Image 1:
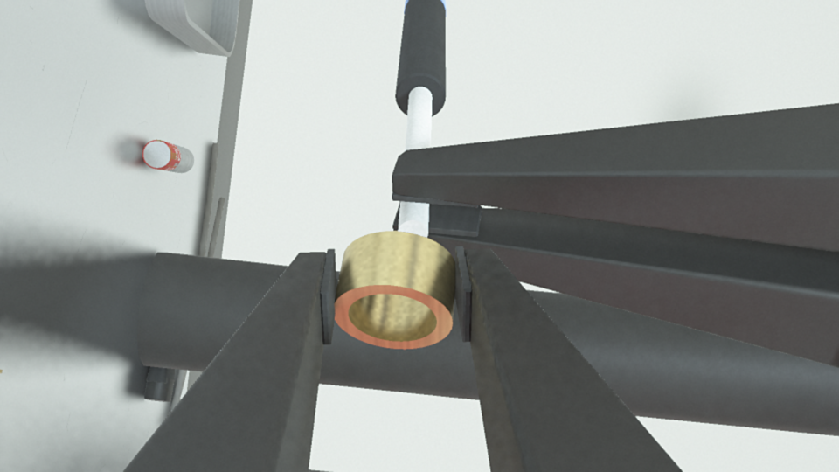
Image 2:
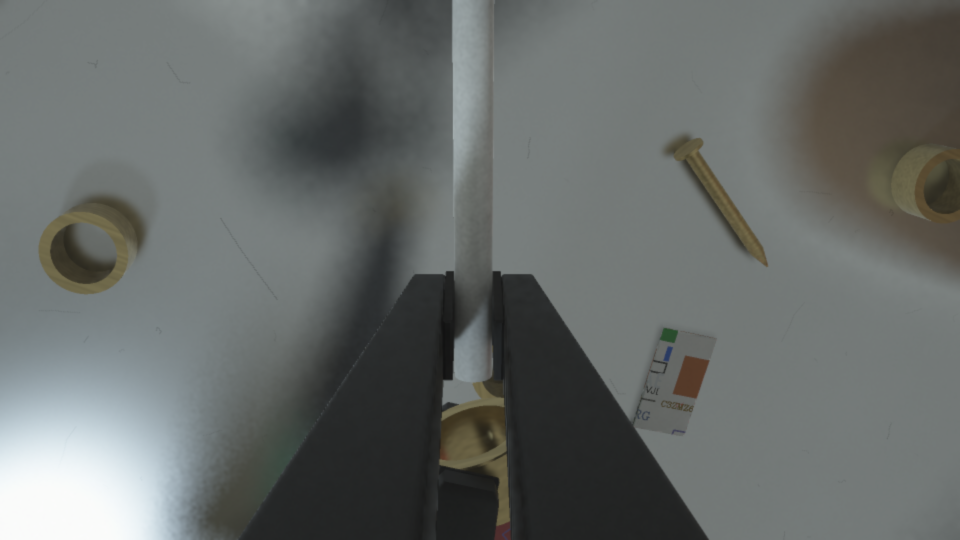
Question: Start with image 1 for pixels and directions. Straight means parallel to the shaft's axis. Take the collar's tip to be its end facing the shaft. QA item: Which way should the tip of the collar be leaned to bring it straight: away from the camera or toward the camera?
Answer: The tip should be leaned 17° away from the camera.
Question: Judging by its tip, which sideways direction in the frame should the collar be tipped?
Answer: Left
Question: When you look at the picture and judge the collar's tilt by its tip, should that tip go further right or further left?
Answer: The tip should go further left.
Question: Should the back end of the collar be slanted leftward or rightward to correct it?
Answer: It should be slanted rightward.
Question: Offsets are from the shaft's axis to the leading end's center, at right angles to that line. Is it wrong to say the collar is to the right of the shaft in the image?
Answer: Yes
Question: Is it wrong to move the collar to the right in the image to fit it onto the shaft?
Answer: No
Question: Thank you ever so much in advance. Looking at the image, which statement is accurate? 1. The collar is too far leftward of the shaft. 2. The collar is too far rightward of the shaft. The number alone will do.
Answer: 1
